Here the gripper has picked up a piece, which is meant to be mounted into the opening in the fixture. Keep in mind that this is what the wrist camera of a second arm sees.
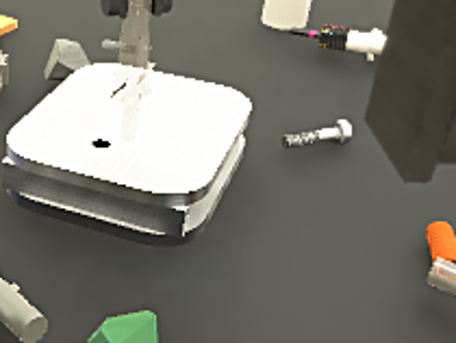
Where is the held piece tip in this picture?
(128, 139)
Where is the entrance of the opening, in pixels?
(100, 143)
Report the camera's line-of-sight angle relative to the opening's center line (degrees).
60 degrees
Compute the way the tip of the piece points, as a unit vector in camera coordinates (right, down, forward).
[-0.02, 0.87, 0.48]
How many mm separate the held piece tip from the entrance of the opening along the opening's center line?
5.5 mm
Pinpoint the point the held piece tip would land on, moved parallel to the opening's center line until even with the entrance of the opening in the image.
(126, 153)
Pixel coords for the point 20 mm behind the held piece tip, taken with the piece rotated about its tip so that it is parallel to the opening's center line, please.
(132, 84)
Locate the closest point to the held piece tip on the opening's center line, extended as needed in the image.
(101, 129)
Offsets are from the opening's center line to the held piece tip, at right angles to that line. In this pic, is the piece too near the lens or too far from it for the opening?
Too near
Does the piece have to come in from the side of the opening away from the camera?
No
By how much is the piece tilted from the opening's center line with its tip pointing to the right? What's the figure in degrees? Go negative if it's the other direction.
+1
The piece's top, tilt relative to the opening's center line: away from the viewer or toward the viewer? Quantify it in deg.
Away, 3 degrees
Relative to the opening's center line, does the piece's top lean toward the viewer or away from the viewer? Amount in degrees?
Away, 3 degrees
